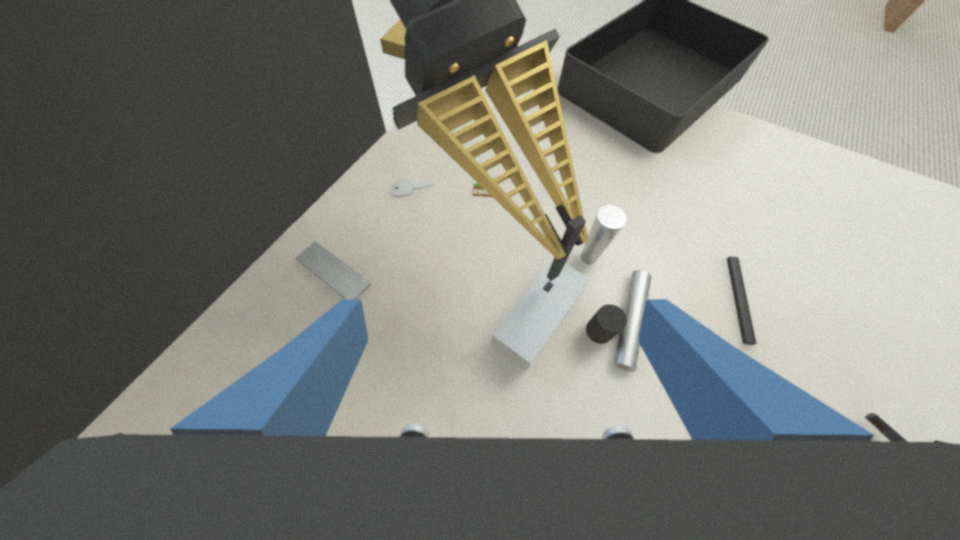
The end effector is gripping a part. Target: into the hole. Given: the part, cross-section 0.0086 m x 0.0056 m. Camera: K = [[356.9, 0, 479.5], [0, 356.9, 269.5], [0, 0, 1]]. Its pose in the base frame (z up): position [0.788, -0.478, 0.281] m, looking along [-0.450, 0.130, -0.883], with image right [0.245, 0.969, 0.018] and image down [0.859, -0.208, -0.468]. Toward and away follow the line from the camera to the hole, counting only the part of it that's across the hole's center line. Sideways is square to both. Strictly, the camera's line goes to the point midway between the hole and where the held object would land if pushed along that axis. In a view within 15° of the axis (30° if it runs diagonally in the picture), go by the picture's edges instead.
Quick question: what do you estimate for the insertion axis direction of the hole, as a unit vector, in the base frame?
[0.00, 0.00, -1.00]

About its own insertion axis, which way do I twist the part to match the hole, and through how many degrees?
Counterclockwise, through 19 degrees.

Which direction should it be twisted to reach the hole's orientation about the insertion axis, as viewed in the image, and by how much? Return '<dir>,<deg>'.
counterclockwise,19

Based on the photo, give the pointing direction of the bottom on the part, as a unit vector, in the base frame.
[-0.09, 0.07, -0.99]

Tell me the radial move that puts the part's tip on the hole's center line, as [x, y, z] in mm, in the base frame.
[0.6, -0.4, 0.0]

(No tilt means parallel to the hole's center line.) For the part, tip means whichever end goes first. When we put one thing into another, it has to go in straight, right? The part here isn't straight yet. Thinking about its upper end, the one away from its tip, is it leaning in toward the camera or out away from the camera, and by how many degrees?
In toward the camera, 7 degrees.

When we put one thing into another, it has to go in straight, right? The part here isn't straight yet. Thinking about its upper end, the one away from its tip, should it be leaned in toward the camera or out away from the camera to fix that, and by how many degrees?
Out away from the camera, 7 degrees.
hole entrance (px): (548, 286)
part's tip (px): (552, 276)
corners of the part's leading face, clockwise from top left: (545, 276), (555, 270), (559, 276), (550, 282)
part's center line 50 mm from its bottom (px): (566, 247)
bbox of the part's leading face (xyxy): [545, 270, 559, 282]
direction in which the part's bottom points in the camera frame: [0.03, 0.37, 0.93]
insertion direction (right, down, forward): [-0.02, 0.47, 0.88]
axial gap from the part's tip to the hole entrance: 17 mm
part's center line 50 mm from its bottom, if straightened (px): (568, 239)
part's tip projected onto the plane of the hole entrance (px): (548, 286)
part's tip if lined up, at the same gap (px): (552, 276)
